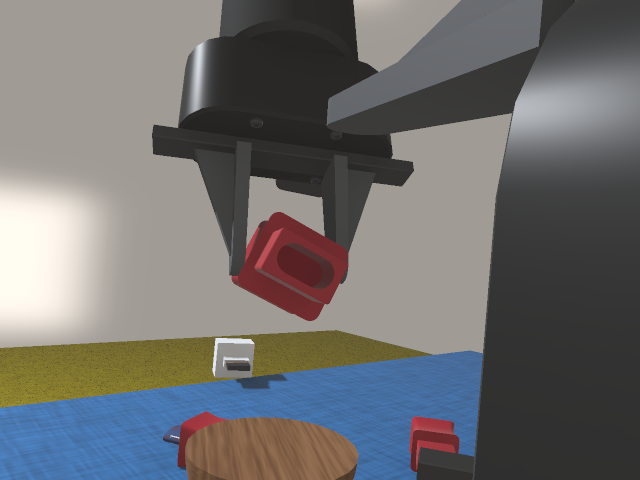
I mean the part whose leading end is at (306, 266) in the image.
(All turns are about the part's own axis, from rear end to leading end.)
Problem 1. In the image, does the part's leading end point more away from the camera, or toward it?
Toward

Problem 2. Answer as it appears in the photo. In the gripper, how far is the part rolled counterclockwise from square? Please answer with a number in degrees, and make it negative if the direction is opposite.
-24
